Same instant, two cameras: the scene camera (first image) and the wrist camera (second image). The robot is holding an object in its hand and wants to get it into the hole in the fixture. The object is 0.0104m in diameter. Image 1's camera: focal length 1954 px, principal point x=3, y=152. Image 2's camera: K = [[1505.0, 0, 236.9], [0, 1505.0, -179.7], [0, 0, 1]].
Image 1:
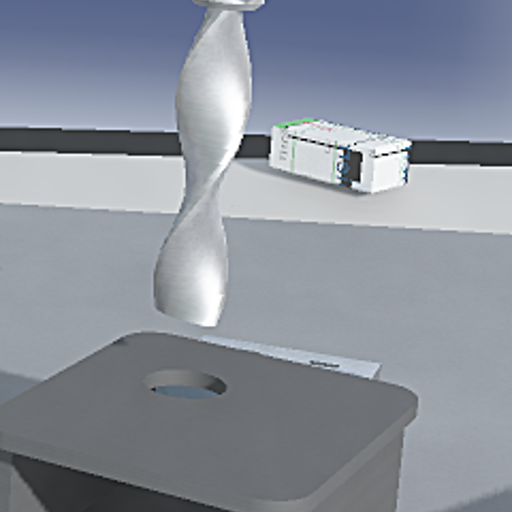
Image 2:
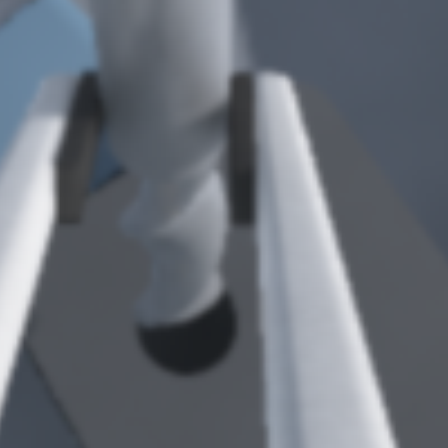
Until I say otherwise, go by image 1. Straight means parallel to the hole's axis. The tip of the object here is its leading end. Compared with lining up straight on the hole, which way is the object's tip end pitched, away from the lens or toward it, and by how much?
Toward the lens, 2°

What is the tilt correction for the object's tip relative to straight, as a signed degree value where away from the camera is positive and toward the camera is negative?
+2°

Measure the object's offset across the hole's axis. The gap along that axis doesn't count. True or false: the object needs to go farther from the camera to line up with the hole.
False

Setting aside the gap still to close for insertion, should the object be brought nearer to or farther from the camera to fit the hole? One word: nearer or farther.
nearer

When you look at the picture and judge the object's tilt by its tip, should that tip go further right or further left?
The tip should go further right.

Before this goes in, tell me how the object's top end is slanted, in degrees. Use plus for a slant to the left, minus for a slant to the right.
-3°
